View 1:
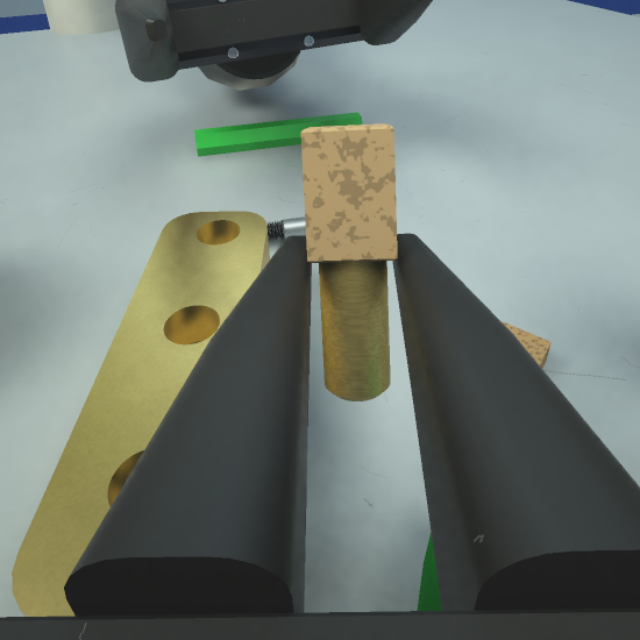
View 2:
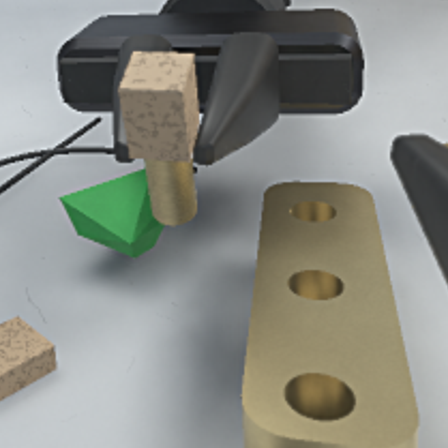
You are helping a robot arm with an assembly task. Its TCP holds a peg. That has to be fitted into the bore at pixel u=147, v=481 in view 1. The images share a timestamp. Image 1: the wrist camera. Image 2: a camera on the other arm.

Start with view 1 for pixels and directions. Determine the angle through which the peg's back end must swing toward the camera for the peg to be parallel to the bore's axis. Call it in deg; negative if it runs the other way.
21
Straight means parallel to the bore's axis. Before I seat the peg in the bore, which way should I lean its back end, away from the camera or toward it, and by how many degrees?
Toward the camera, by 21 degrees.
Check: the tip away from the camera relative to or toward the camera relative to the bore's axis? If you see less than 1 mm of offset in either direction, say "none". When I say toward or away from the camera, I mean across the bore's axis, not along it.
away
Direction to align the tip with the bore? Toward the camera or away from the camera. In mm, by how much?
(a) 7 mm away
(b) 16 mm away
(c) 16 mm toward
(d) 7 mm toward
d
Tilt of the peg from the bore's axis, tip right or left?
left
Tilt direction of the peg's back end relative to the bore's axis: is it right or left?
right
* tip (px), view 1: (357, 387)
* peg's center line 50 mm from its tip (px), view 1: (348, 147)
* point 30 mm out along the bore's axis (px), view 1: (112, 370)
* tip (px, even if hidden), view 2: (174, 211)
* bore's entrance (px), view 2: (313, 211)
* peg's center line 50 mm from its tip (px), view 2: (158, 82)
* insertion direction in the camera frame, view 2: [0.08, 0.96, 0.28]
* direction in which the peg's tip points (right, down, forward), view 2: [0.15, 0.78, 0.61]
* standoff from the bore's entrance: 6 mm
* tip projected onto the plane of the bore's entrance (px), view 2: (176, 229)
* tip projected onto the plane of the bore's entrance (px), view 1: (357, 406)
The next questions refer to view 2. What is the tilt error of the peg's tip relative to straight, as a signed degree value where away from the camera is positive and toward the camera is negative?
+22°
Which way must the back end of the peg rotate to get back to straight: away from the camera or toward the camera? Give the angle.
Away from the camera, 22°
